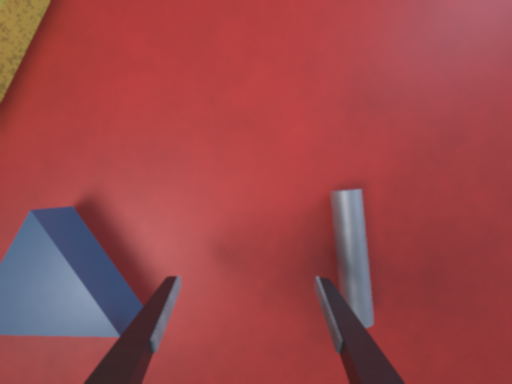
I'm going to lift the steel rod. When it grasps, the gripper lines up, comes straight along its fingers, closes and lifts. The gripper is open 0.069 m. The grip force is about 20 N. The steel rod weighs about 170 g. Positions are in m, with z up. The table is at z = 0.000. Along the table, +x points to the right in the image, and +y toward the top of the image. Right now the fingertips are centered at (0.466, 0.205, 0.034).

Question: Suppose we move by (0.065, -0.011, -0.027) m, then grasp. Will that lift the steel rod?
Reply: Yes

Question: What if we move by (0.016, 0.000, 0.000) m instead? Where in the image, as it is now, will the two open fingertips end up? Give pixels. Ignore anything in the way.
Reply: (212, 280) and (345, 281)

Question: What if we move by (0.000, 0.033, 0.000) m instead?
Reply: (181, 216) and (314, 218)

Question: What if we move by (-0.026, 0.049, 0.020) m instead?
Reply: (105, 185) and (267, 187)

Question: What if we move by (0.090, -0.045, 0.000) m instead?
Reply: (353, 364) and (482, 364)
